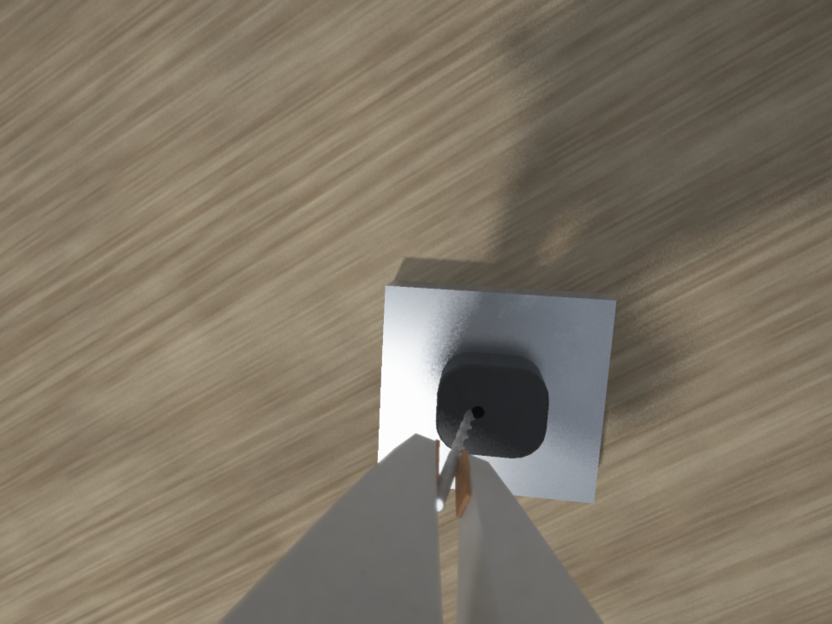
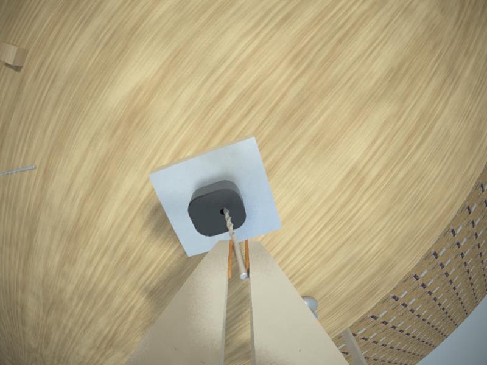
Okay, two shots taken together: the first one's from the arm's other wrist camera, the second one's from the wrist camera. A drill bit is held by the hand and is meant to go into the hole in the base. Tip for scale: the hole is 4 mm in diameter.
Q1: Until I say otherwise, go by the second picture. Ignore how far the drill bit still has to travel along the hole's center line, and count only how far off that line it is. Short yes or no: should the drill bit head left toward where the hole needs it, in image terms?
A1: Yes
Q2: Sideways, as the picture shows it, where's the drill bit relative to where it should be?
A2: Too far right
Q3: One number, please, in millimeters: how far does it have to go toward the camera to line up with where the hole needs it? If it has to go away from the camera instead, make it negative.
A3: -1.6 mm
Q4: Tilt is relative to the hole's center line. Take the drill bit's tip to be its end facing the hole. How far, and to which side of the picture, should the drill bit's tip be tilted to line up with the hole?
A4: 6° to the right
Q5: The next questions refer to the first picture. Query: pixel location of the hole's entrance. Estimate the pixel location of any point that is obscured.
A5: (477, 412)
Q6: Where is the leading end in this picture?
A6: (470, 414)
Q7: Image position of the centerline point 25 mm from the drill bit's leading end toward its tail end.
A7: (459, 442)
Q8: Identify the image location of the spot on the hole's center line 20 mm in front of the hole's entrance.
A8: (477, 437)
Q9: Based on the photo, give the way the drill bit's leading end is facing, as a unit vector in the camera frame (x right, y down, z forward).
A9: [0.21, -0.11, 0.97]
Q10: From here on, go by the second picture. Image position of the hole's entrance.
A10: (223, 211)
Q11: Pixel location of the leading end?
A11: (226, 209)
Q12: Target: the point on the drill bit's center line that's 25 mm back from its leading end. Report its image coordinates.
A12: (231, 230)
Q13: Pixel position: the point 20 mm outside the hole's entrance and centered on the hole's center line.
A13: (223, 228)
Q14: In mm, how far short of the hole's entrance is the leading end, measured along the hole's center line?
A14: 0.3 mm
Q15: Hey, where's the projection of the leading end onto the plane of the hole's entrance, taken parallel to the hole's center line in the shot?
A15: (226, 209)
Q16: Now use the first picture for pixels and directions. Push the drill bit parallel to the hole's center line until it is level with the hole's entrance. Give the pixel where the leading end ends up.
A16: (470, 414)
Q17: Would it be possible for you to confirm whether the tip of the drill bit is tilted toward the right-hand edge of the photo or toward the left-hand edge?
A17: It is tilted toward the right-hand edge.
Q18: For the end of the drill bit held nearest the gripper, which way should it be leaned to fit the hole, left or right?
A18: right
